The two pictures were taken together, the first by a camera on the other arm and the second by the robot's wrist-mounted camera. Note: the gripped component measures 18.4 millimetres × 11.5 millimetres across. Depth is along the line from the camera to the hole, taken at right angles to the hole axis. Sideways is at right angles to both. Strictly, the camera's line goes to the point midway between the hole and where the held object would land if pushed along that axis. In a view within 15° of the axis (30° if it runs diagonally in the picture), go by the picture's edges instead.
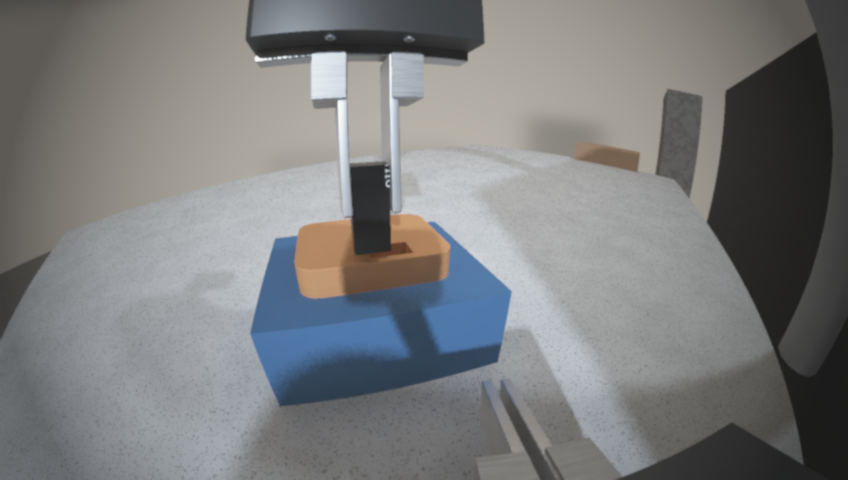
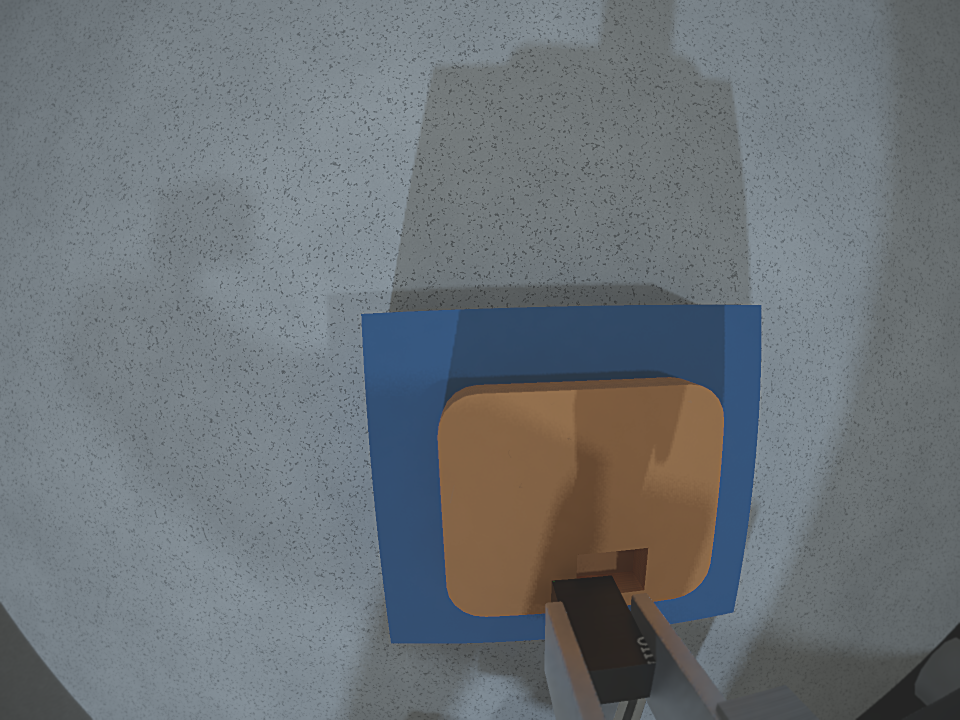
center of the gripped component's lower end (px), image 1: [371, 248]
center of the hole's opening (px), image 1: [389, 249]
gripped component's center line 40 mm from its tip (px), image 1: [368, 171]
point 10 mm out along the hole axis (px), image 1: [388, 232]
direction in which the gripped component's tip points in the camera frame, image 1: [-0.01, 0.92, 0.38]
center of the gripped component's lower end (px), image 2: [581, 593]
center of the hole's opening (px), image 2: [612, 573]
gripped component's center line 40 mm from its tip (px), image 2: [612, 677]
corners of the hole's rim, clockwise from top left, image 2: [577, 554], [648, 547], [644, 590], [575, 597]
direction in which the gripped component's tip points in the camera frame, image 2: [-0.01, -0.11, 0.99]
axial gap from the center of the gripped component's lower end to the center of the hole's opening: 3.5 mm
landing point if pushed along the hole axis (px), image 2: [578, 588]
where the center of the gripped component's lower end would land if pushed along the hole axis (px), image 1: [371, 255]
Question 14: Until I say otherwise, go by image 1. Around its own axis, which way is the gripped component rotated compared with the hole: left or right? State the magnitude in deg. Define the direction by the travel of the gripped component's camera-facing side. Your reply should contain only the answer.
0°
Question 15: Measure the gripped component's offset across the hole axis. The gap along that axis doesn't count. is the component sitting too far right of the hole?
no
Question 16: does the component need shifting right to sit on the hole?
yes
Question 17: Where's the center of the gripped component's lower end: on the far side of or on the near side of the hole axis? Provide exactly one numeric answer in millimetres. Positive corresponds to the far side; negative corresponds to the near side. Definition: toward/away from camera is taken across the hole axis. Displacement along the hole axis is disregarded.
-6.0
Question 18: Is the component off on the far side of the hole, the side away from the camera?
No
